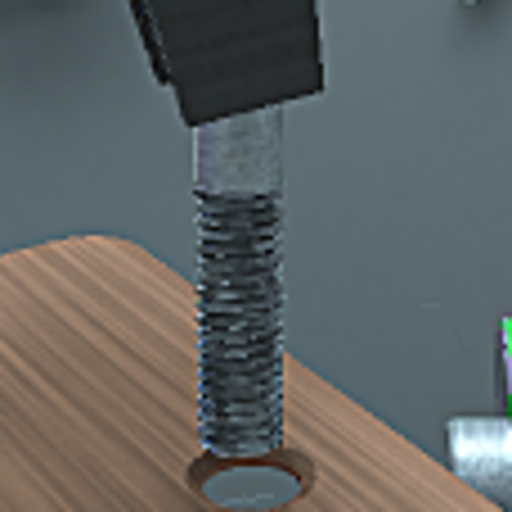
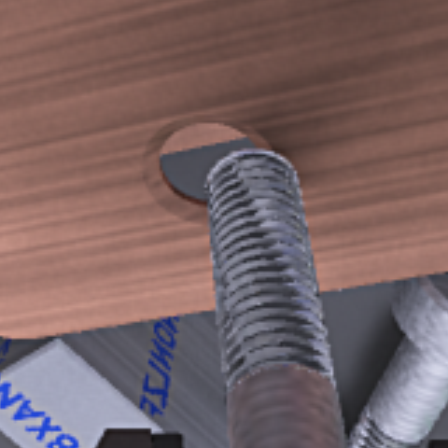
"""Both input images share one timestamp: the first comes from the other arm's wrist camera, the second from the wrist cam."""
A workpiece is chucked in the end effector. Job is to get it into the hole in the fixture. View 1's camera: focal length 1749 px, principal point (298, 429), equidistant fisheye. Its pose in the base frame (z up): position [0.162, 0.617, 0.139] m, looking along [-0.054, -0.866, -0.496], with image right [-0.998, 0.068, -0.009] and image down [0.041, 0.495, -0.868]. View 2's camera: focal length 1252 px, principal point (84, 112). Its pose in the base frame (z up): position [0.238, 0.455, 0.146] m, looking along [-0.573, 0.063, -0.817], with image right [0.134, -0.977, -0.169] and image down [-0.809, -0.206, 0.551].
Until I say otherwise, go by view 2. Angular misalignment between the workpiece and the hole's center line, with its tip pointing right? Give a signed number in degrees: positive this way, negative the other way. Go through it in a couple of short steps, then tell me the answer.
Tip at (251, 182)
30 mm back along its center line: (281, 403)
If it were straight, that would be at (230, 389)
The difference has a component of 53.1 px right
At about 11.71 px/mm, that's 53.1 / 11.71 = 4.5 mm
Its tail end leans asin(4.5 / 30) = 9° that way, so its tip points left
Answer: -9
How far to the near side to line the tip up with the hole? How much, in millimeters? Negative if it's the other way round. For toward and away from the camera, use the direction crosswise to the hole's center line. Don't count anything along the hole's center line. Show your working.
View 2: tip at (251, 182), hole at (209, 171)
View 1: tip at (240, 443), hole at (251, 475)
Let g be the gap along the axis, d the offset away from view 2's camera, and s the offset to the right in view 2
s ≈ 4.5 mm
In view 2 it looks 0.4 mm out along the axis: 0.6 g + 0.8 d - 0.02 s = 0.4
In view 1 it looks 3.7 mm out along the axis: 0.86 g + 0.07 d + 0.51 s = 3.7
Solving: g = 1.7 mm, d = -0.7 mm
Answer: -0.7
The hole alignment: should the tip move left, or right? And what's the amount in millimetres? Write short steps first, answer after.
Tip at (251, 182), hole at (209, 171)
Gap along the axis ≈ 1.6 mm
Pushed straight in, it lands at (252, 173)
Its miss has a component of 42.6 px right
Scale that way ≈ 9.39 px/mm
Offset = 42.6 / 9.39 = 4.5 mm
Answer: left, 4.5 mm
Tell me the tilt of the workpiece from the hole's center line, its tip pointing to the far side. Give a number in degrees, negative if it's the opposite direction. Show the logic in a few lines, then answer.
If it were straight, the workpiece would be seen about 37° from end-on
It's seen about 40° from end-on
Its tail end leans 40 - 37 = 3° to the far side, so its tip points to the near side
Answer: -3
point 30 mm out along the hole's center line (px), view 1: (245, 225)
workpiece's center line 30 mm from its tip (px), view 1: (239, 182)
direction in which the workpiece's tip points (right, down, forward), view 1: [0.00, 0.93, 0.36]
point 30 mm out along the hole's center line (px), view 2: (179, 372)
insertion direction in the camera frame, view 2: [0.17, -0.55, 0.82]
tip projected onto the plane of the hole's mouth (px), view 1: (241, 455)
